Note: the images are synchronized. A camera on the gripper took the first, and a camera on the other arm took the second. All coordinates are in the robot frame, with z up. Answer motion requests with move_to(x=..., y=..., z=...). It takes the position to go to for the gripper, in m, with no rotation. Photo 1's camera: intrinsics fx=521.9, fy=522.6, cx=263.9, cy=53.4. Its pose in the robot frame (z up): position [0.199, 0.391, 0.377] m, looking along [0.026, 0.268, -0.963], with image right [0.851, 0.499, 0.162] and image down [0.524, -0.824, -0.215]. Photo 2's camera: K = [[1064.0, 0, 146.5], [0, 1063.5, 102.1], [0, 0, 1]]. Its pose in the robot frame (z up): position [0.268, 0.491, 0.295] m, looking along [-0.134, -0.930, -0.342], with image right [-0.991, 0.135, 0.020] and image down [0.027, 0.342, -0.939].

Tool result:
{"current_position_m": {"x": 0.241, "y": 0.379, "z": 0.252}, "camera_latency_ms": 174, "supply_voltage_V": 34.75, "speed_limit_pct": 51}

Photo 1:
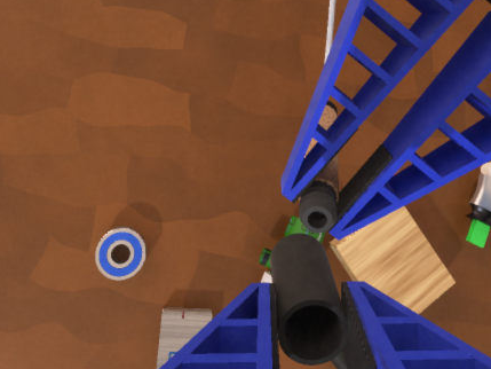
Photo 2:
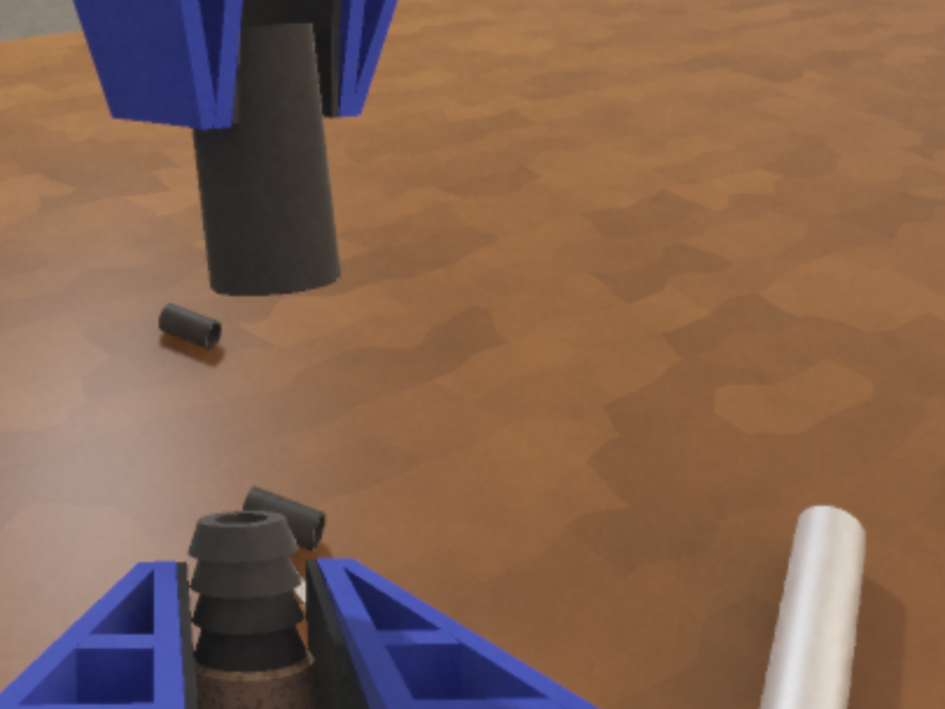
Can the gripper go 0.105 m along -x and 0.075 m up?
move_to(x=0.136, y=0.379, z=0.327)
